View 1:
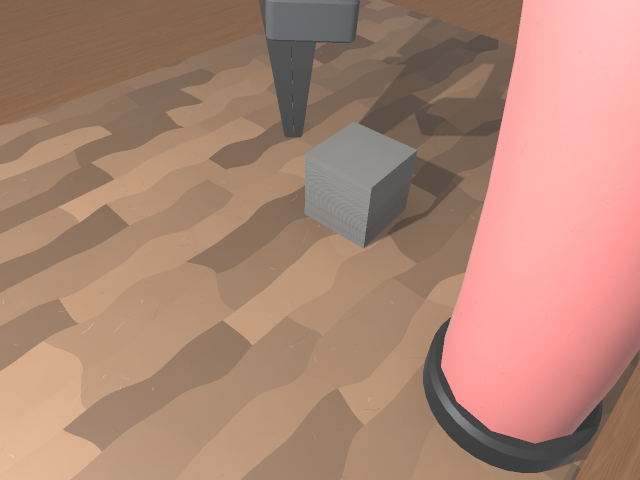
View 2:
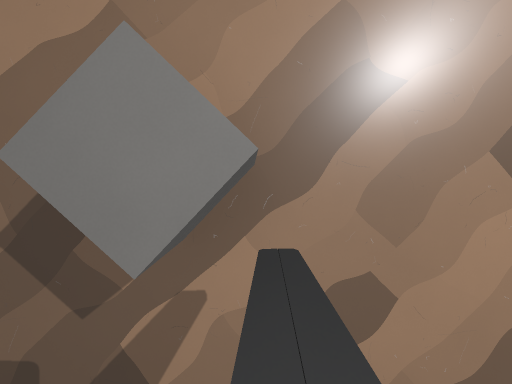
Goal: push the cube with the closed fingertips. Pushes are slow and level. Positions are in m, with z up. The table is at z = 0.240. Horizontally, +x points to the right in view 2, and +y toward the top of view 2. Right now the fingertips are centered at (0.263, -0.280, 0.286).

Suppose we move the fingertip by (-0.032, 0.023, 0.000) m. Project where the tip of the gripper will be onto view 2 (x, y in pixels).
(184, 188)

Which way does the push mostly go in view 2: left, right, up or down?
left

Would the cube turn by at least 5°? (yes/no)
no
